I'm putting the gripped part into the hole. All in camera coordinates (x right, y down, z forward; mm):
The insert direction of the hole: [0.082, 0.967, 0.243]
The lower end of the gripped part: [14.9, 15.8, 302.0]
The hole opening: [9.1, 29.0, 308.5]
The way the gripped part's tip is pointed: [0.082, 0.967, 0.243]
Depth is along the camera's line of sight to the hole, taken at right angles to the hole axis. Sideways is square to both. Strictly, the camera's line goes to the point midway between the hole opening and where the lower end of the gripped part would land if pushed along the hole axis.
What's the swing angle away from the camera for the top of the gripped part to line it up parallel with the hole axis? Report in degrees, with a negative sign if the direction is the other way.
0

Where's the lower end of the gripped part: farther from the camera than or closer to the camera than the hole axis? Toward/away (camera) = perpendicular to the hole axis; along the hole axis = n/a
Closer

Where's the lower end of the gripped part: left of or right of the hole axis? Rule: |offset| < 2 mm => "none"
Right

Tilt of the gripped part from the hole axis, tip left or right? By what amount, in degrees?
0°
